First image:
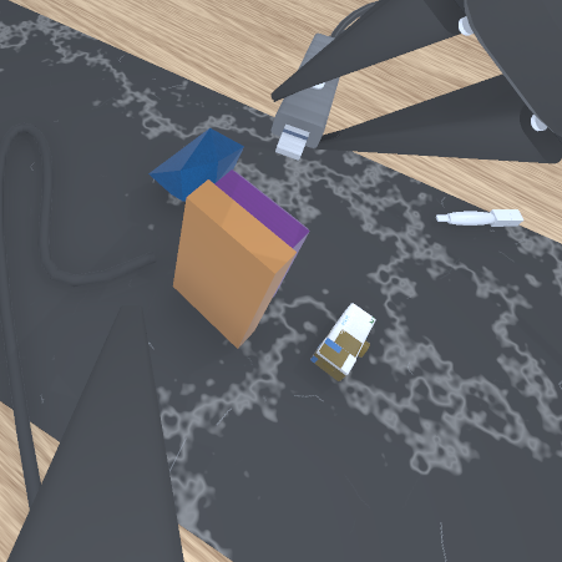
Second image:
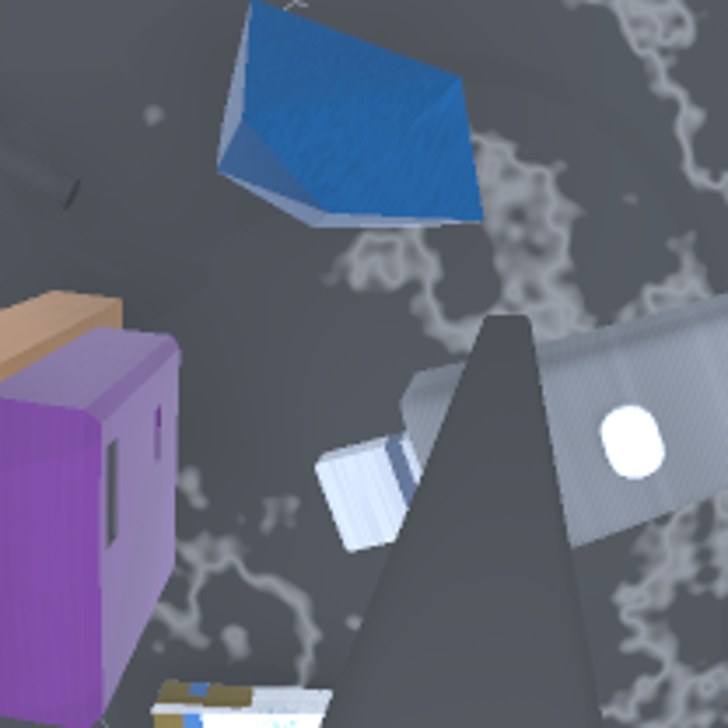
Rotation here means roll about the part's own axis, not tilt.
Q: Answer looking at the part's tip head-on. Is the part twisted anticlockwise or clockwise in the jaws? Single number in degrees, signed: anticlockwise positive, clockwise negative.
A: 29.9

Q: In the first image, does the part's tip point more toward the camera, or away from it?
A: Toward

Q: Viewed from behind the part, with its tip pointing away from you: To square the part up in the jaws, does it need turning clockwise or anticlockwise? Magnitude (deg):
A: 29.9° anticlockwise

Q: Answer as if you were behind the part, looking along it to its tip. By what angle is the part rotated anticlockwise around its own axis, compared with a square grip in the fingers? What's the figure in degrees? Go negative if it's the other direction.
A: -29.9
